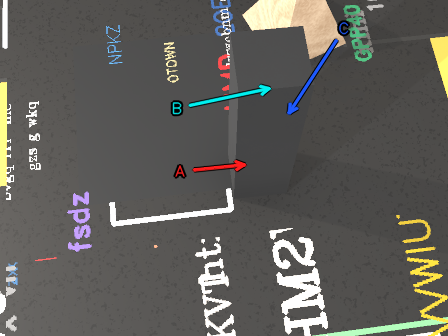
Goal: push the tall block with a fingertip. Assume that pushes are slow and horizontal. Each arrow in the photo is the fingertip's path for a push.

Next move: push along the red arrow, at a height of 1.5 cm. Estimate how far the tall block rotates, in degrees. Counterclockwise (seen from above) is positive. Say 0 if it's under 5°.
0
